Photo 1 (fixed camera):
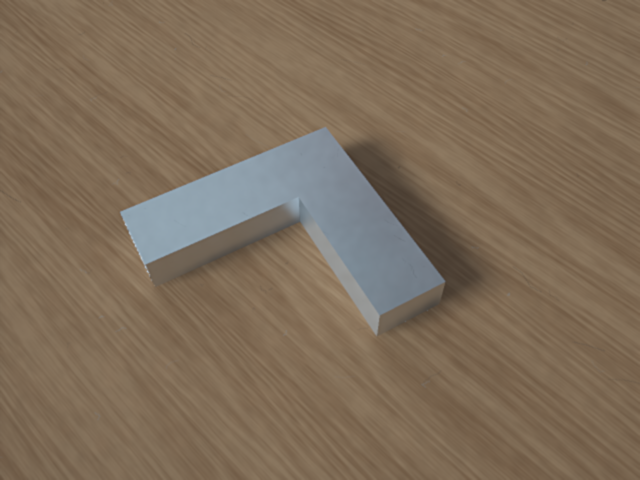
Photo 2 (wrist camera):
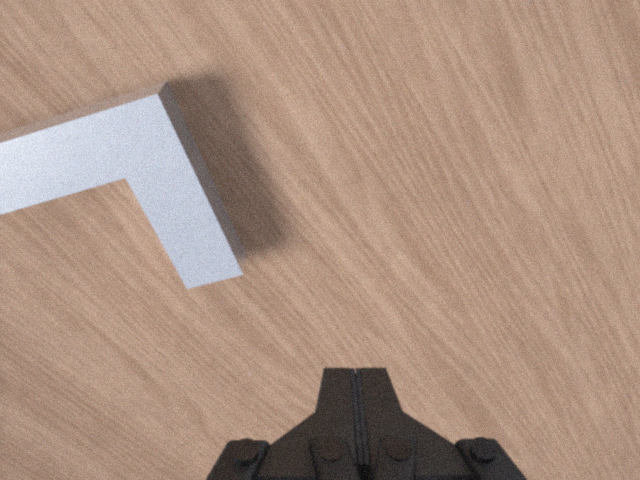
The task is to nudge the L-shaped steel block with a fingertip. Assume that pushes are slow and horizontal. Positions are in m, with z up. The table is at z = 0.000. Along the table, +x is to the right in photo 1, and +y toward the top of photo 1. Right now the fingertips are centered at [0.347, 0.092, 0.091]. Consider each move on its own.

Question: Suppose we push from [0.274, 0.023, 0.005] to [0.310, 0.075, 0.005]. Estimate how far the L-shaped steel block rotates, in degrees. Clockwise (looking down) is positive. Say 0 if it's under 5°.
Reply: -39

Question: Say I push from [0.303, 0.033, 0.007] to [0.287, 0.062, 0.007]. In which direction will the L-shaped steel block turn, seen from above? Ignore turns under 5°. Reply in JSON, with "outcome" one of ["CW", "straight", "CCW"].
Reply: {"outcome": "straight"}

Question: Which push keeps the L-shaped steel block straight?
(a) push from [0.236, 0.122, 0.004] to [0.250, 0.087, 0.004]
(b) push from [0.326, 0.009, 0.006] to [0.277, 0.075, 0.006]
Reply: (b)

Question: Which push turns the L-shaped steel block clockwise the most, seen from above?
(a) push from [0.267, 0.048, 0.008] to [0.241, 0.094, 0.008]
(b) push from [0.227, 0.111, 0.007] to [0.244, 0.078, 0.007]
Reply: (a)

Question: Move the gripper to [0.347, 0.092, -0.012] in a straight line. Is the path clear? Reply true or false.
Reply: false
